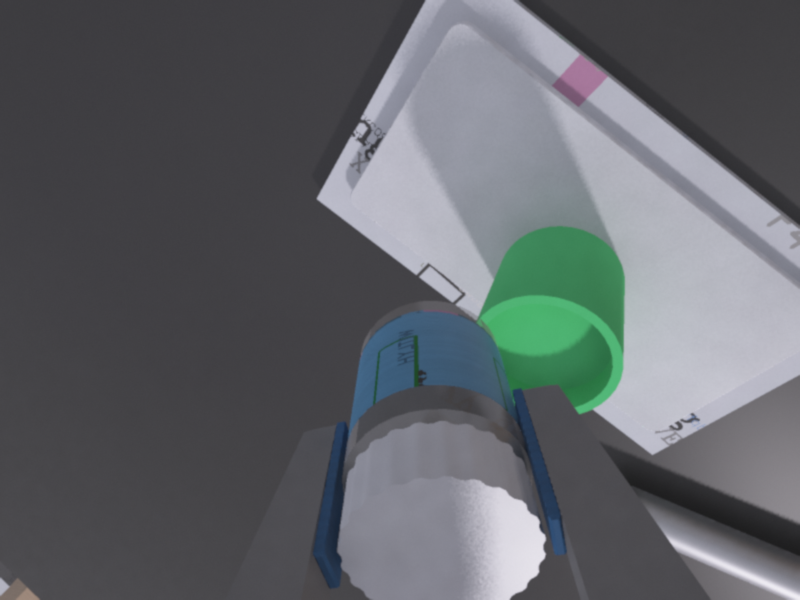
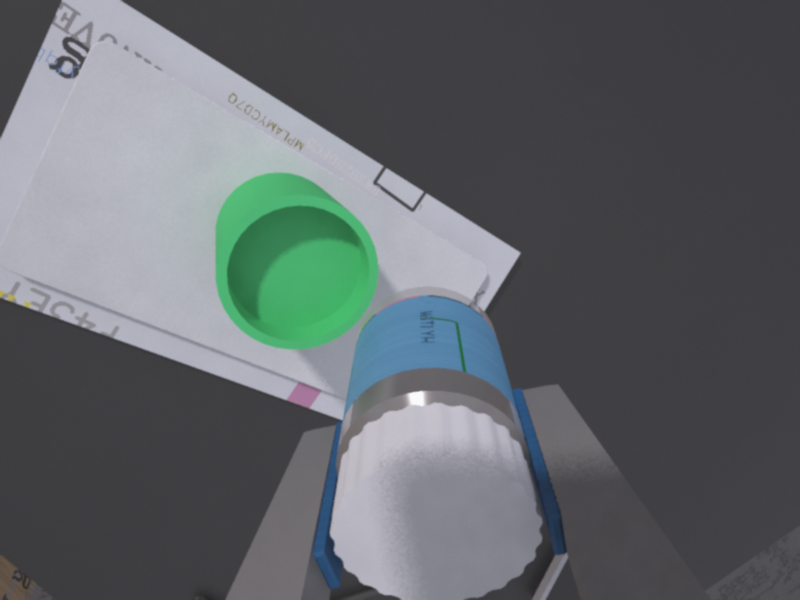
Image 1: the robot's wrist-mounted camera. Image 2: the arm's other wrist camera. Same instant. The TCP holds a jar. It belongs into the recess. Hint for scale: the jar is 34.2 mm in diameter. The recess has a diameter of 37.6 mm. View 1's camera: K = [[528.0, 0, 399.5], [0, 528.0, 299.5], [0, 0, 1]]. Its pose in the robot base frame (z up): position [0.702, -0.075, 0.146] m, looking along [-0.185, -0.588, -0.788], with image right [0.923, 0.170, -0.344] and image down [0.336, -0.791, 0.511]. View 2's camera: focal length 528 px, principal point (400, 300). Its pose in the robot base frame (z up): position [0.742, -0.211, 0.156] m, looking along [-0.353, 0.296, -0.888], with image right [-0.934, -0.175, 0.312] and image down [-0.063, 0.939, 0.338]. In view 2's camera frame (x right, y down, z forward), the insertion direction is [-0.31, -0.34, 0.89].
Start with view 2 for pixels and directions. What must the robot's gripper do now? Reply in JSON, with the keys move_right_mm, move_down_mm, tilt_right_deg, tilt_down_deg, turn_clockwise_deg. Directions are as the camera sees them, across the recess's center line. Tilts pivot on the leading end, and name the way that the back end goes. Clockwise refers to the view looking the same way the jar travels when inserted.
{"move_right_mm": -26.2, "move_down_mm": -12.8, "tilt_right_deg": 19, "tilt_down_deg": -6, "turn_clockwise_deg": 0}
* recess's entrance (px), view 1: (542, 360)
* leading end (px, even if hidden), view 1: (429, 358)
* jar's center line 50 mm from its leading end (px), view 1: (439, 524)
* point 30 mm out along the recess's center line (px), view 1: (525, 434)
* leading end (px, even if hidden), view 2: (426, 345)
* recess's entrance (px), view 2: (300, 276)
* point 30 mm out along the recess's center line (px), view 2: (321, 317)
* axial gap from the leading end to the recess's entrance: 25 mm
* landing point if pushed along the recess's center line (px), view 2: (395, 309)
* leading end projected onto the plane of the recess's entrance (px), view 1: (455, 305)
